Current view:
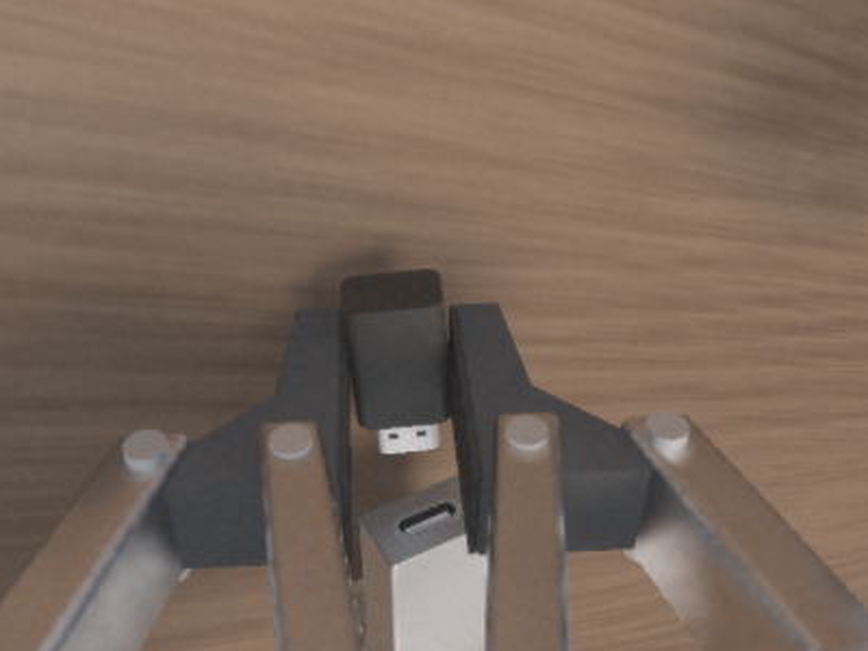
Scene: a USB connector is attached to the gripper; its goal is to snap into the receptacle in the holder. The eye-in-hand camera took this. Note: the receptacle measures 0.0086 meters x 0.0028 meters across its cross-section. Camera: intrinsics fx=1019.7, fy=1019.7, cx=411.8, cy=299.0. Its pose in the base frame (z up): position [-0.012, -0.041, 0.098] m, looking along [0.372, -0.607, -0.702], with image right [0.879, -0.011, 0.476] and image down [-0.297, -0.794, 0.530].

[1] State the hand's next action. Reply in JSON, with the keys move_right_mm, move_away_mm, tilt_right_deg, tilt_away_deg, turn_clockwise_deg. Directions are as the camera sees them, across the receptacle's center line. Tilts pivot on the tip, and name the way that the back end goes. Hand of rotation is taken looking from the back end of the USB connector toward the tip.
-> {"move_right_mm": 2.4, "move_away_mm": -3.9, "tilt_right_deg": 4, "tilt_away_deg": -1, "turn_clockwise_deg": -25}

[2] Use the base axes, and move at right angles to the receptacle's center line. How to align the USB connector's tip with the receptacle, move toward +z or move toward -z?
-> +z

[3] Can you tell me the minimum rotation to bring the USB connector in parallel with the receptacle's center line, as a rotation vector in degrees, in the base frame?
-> [3, 0, -3]

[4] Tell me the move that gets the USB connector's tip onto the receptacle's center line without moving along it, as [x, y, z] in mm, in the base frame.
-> [0.3, 0.0, 4.6]

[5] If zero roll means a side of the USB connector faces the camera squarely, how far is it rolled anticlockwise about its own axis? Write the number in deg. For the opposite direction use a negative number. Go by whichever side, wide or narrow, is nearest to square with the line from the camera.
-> -1.5

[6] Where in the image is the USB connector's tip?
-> [409, 446]

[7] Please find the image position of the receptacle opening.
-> [427, 518]

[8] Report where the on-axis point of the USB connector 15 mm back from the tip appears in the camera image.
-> [399, 360]

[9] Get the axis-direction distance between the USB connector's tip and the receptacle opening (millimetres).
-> 10.0

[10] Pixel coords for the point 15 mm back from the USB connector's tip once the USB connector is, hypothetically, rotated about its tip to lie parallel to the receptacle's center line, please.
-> [407, 361]

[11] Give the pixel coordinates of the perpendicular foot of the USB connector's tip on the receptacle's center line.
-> [427, 467]

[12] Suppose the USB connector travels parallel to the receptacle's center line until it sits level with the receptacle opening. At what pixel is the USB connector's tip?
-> [409, 496]
